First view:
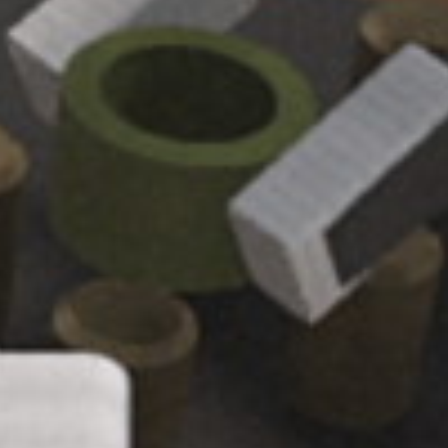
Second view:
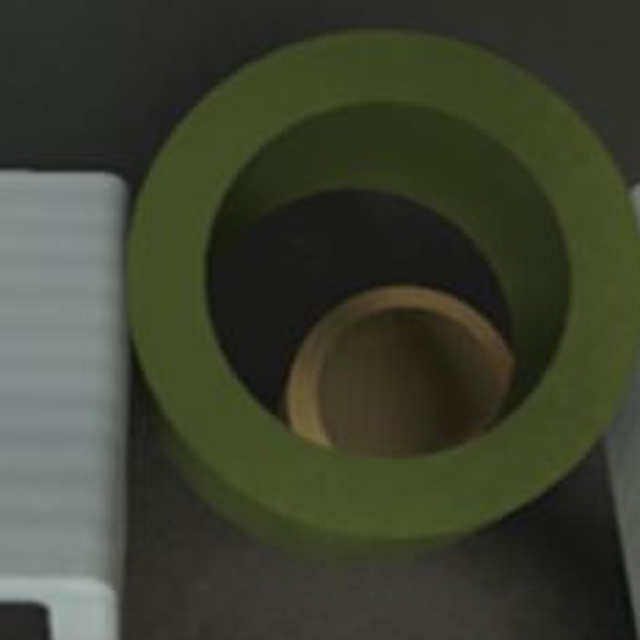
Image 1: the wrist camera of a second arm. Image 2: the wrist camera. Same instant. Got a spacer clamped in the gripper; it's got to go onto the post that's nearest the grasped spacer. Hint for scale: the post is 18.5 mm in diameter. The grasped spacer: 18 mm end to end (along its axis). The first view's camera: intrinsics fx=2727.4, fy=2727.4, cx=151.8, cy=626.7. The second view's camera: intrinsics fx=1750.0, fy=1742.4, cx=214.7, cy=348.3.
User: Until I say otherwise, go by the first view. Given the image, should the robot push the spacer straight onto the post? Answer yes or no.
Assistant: No. Move the spacer 3.6 mm left and 4.7 mm to the far side. Then push it straight on.
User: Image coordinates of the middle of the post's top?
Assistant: [127, 310]
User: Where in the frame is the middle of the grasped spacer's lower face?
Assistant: [170, 218]
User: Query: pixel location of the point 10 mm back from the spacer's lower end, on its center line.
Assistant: [180, 149]
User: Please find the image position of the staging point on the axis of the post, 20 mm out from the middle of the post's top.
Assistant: [146, 178]
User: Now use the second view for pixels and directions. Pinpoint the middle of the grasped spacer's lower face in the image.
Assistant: [356, 338]
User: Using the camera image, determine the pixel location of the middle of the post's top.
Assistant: [409, 396]
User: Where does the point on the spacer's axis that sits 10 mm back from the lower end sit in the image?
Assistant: [373, 305]
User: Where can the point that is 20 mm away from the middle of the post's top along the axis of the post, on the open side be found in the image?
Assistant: [448, 344]
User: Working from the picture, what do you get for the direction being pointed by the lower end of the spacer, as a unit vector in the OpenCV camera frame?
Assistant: [-0.02, 0.20, 0.98]
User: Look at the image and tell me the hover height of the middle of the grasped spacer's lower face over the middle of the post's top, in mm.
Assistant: 17.8 mm
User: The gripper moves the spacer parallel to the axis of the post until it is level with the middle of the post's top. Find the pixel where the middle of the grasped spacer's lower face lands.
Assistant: [333, 385]
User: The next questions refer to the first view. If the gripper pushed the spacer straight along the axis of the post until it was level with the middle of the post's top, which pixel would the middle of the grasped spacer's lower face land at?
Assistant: [152, 336]
